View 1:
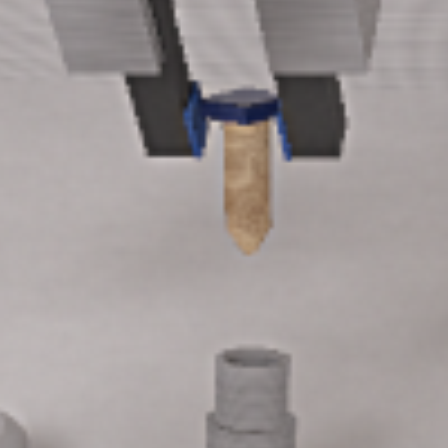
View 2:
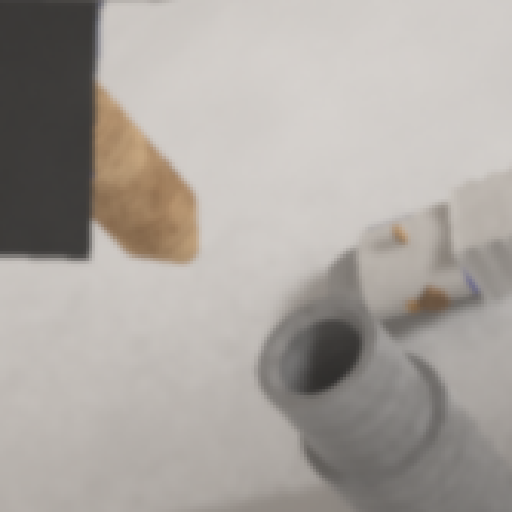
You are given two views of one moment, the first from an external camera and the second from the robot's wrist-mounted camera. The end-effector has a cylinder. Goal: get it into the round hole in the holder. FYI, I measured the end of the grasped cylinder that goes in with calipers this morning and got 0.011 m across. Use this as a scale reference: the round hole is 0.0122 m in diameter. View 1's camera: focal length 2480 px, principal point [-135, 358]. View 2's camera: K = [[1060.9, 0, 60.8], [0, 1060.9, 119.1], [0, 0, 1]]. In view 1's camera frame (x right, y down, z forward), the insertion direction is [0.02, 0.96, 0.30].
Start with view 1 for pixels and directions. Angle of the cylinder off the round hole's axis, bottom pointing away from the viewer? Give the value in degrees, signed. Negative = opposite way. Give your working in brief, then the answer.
If it were straight, the cylinder would be seen about 75° from end-on
It's seen about 75° from end-on
Its back end leans 75 - 75 = 0°
Final answer: 0

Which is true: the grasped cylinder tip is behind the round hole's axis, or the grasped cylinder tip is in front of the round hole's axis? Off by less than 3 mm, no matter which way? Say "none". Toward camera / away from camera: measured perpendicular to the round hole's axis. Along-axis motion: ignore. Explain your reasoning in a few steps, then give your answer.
View 1: bottom at [249, 252], round hole at [252, 358]
View 2: bottom at [188, 253], round hole at [314, 350]
Let g be the gap along the axis, d the offset away from view 1's camera, and s the offset to the right in view 1
s ≈ -1.4 mm
In view 1 it looks 25.2 mm out along the axis: 0.96 g + 0.3 d = 25.2
In view 2 it looks -4.0 mm across the axis (right is positive): -0.98 d + 0.2 s = -4.0
Solving: g = 25.1 mm, d = 3.8 mm
Final answer: behind

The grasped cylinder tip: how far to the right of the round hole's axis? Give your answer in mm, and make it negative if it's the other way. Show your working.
Bottom at [249, 252], round hole at [252, 358]
Gap along the axis ≈ 25.2 mm
Pushed straight in, it lands at [247, 353]
Its miss has a component of 6.0 px to the left
Scale that way ≈ 4.2 px/mm
Offset = 6.0 / 4.2 = 1.4 mm
Final answer: -1.4
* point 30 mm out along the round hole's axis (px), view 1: [255, 237]
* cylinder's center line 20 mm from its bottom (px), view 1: [247, 170]
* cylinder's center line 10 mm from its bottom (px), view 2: [141, 202]
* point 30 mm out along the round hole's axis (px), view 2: [189, 204]
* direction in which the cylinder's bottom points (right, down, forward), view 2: [0.60, 0.66, 0.46]
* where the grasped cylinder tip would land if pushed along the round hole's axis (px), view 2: [293, 372]

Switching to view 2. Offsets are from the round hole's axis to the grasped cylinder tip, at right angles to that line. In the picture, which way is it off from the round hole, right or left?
left

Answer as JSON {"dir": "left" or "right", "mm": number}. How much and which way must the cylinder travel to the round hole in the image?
{"dir": "right", "mm": 4.0}
